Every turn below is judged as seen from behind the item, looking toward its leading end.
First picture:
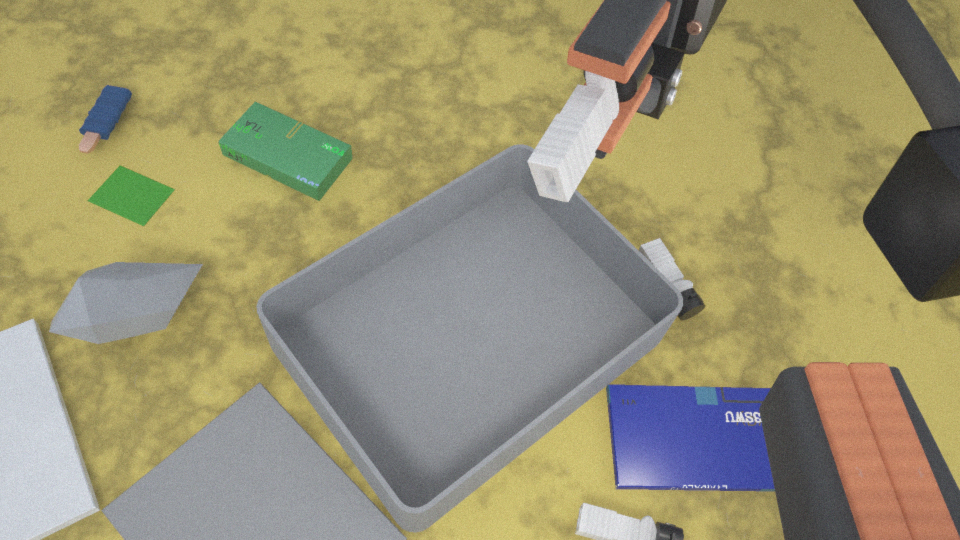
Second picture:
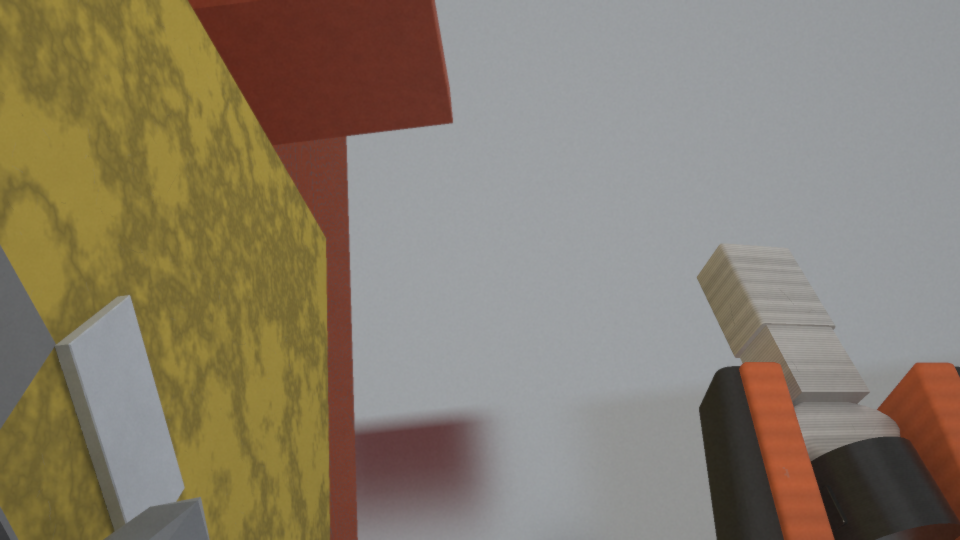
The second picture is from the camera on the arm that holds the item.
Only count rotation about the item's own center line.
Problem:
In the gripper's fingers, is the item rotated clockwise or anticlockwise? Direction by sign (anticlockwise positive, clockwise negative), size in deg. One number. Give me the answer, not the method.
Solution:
-15
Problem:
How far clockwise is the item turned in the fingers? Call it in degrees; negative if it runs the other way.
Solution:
15
